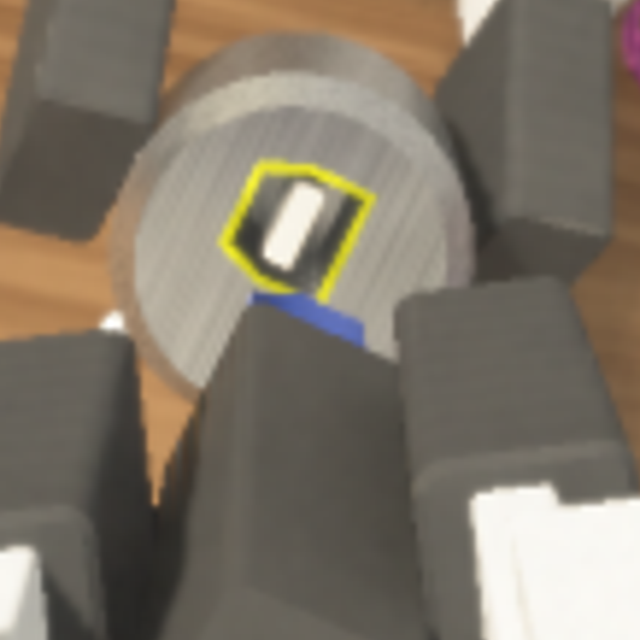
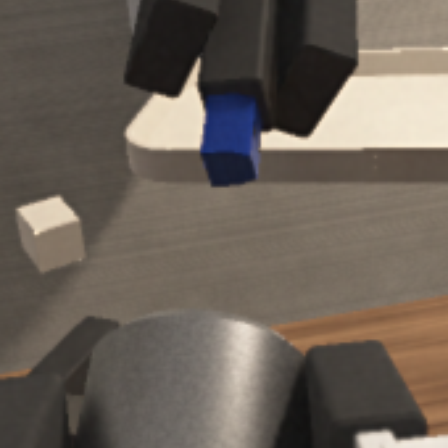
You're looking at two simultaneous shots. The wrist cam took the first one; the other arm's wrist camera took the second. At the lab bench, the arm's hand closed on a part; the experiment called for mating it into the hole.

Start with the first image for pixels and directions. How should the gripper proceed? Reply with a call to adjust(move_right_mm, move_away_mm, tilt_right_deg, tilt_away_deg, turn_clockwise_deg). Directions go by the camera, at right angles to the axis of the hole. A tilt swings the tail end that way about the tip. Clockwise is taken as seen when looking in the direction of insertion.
adjust(0.2, 0.1, 0, 0, 0)
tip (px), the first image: (284, 353)
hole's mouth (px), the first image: (293, 228)
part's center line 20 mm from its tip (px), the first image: (281, 478)
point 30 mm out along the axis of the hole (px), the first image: (287, 360)
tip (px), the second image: (229, 170)
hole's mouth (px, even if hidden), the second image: (207, 348)
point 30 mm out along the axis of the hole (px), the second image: (228, 165)
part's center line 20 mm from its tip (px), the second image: (239, 73)
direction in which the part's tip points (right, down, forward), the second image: [-0.06, 0.73, -0.68]
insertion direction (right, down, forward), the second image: [-0.07, 0.73, -0.67]
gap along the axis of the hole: 29.0 mm
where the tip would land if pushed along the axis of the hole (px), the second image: (209, 348)
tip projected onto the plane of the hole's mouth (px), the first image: (291, 226)
